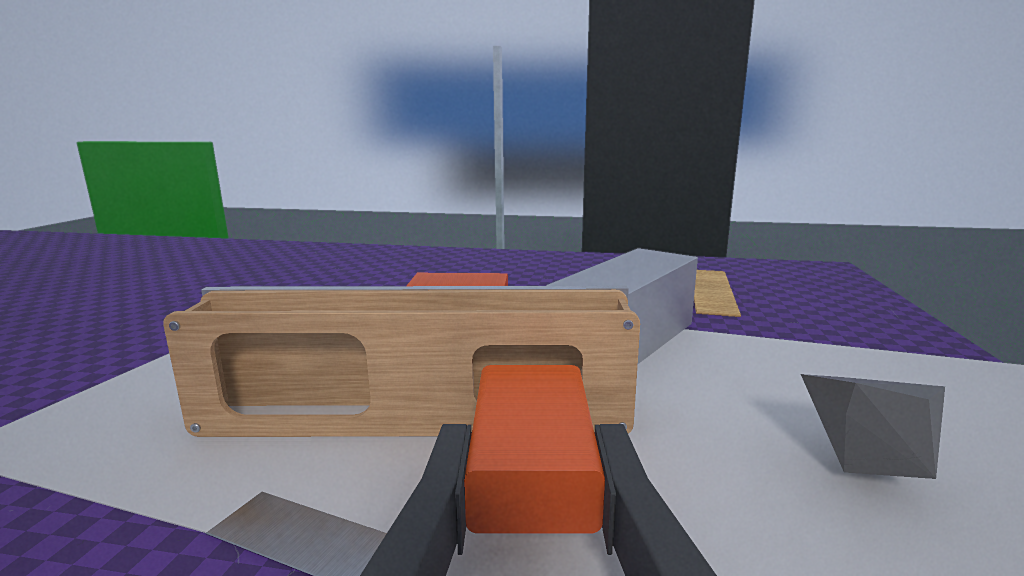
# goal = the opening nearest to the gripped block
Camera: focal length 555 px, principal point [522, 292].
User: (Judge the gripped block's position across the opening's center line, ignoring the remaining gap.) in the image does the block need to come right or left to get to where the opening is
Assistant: left
